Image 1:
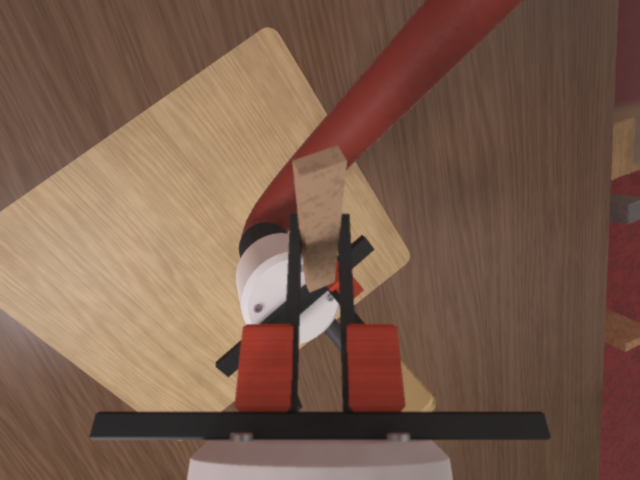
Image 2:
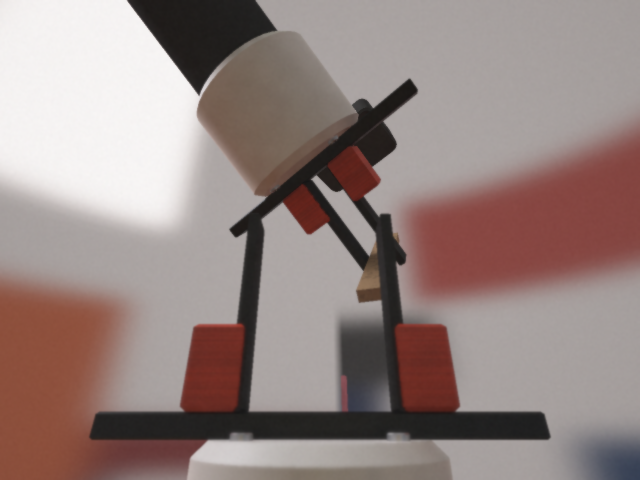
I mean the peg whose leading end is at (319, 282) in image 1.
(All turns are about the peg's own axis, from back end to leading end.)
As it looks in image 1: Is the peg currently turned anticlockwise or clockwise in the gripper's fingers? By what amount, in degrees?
Anticlockwise, 24°
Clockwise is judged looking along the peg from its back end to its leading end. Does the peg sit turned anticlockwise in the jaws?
Yes
